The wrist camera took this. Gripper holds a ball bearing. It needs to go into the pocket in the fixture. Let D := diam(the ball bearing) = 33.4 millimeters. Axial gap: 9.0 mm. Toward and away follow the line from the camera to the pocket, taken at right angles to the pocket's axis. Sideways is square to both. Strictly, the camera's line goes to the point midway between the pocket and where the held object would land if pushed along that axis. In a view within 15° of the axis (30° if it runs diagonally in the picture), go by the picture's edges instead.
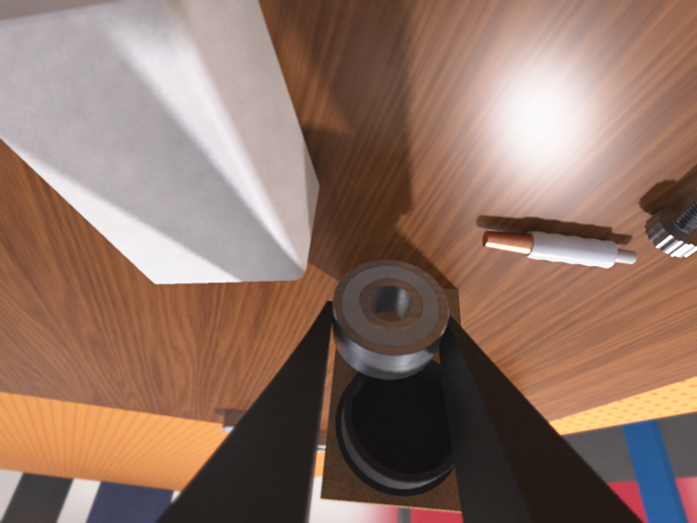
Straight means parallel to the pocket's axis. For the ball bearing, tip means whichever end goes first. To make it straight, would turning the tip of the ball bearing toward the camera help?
No

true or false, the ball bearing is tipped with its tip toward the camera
true

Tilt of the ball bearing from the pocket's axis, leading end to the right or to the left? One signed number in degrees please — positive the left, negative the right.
-4

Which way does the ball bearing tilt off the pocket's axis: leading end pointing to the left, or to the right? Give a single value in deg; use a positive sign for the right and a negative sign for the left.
+4

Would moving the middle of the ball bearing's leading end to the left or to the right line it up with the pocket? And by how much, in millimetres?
Right, 16.0 mm

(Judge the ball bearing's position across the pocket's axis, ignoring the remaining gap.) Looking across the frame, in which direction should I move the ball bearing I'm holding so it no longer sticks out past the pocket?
To the right.

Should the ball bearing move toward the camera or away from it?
toward

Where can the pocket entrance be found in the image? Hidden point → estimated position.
[407, 411]

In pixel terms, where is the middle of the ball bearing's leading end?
[385, 329]

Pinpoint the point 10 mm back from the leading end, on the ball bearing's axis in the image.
[389, 311]

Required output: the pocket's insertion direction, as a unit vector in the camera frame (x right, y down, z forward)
[-0.06, 0.55, 0.83]

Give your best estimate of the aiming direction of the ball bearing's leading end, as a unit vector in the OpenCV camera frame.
[-0.04, 0.65, 0.76]

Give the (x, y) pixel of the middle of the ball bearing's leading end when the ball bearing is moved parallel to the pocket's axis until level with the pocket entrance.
[382, 340]

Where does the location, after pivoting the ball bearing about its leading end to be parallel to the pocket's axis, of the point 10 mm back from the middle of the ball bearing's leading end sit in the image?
[390, 314]
